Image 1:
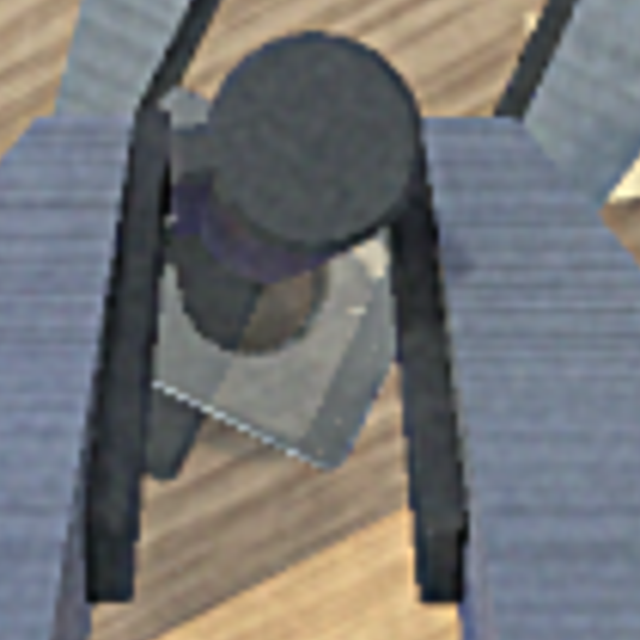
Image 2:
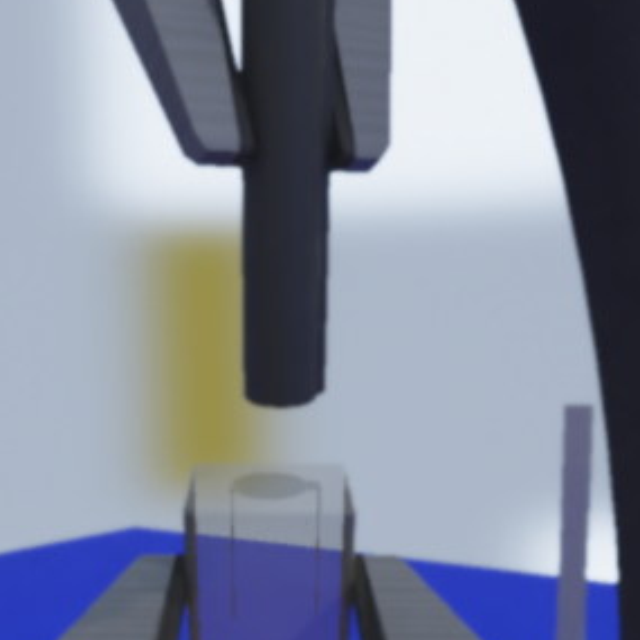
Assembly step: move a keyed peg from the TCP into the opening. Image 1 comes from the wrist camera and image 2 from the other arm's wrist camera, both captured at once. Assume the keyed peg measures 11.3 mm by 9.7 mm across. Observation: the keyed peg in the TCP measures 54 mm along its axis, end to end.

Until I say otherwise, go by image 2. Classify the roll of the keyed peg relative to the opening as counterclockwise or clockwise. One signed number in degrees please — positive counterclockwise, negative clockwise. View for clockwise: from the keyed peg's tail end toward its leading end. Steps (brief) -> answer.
Across its leading end, its midline runs from (246,404) to (312,394)
Matched to the opening, that would run from (241,399) to (318,399)
So it's rolled about 32° counterclockwise
So: 32
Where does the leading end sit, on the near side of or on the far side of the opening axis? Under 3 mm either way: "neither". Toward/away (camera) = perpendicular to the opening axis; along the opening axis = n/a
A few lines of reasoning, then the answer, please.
Leading end at (280,399), opening at (269,485)
Gap along the axis ≈ 13.6 mm
Pushed straight in, it lands at (279,495)
Its miss has a component of 10.1 px to the near side
Scale that way ≈ 2.55 px/mm
Offset = 10.1 / 2.55 = 4.0 mm
So: near side
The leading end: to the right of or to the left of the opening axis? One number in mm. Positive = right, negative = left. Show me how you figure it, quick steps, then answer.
Leading end at (280,399), opening at (269,485)
Gap along the axis ≈ 13.6 mm
Pushed straight in, it lands at (279,495)
Its miss has a component of 10.3 px right
Scale that way ≈ 7.12 px/mm
Offset = 10.3 / 7.12 = 1.4 mm
So: 1.4
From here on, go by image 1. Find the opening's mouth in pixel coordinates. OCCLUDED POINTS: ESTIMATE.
(255,277)
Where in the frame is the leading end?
(268,208)
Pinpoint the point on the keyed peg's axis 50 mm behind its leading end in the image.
(311,147)
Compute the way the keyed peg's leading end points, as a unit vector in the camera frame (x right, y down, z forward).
[-0.05, 0.14, 0.99]
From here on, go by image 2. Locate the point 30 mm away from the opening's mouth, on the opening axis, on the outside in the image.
(269,268)
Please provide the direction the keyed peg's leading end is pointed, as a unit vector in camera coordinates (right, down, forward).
[0.00, 0.93, 0.38]
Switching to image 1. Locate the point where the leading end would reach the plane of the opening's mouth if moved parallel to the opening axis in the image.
(261,218)
